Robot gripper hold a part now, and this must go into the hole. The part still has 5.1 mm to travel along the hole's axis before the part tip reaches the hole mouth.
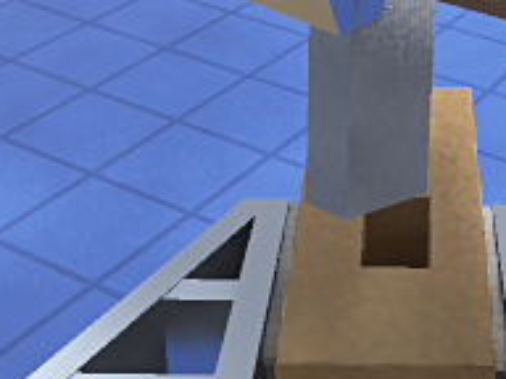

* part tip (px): (367, 198)
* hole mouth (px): (396, 229)
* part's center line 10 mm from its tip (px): (372, 46)
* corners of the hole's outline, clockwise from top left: (365, 194), (429, 196), (431, 267), (360, 265)
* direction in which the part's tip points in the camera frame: [-0.06, 0.95, 0.29]
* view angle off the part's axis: 69 degrees
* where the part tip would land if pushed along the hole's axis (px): (366, 259)
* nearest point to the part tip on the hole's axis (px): (399, 168)

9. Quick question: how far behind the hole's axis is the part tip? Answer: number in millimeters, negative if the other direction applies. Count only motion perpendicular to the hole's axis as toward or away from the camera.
-3.5

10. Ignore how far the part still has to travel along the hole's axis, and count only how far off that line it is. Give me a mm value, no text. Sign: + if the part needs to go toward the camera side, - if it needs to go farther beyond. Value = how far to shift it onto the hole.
-3.5

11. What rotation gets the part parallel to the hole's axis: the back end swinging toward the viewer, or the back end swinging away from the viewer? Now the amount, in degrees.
toward, 14 degrees

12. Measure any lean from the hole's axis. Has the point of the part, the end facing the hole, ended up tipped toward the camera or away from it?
Toward the camera

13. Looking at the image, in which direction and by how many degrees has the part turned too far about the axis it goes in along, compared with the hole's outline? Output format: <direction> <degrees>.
clockwise 45
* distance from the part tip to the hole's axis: 4.0 mm
